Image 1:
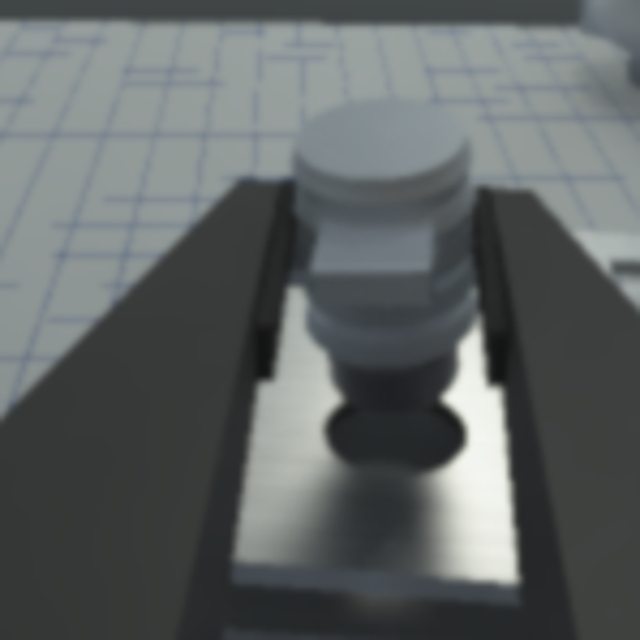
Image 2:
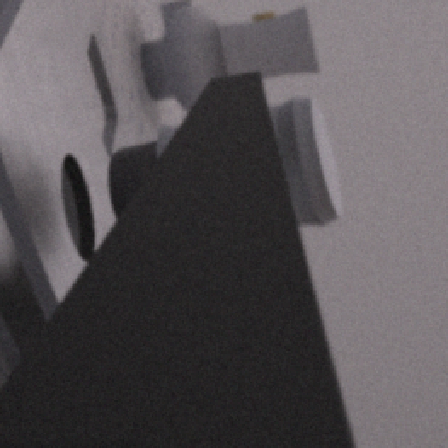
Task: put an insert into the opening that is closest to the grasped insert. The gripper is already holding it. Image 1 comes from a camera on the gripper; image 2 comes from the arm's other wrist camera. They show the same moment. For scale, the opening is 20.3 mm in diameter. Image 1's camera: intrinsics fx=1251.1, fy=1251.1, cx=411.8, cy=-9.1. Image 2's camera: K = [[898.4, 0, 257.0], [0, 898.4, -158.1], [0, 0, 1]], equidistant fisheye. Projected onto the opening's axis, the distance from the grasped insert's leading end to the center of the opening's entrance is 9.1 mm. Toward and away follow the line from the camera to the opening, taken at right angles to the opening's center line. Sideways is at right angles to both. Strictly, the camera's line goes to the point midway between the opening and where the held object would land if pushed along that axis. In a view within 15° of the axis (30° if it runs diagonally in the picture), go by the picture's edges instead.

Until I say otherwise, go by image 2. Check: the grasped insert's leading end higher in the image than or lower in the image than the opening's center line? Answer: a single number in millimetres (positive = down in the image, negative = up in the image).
0
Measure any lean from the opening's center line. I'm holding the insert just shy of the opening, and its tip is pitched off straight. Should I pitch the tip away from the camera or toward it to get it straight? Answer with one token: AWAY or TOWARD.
TOWARD
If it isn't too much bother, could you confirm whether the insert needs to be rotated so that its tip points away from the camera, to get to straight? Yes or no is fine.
No
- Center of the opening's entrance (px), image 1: [396, 430]
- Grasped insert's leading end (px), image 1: [394, 372]
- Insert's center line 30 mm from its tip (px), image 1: [383, 181]
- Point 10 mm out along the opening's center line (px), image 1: [399, 367]
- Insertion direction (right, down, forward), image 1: [-0.04, 0.96, 0.27]
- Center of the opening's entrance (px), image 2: [78, 207]
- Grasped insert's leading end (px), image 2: [126, 197]
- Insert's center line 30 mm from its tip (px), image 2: [290, 165]
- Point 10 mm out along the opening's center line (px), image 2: [132, 199]
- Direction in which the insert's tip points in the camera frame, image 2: [-0.96, 0.26, 0.10]
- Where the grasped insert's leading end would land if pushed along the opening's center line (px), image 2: [78, 205]
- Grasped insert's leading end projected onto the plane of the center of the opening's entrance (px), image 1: [392, 429]
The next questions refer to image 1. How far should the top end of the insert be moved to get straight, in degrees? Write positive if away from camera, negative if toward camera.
+6.0°
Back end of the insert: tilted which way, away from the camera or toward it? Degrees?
Toward the camera, 6.0°
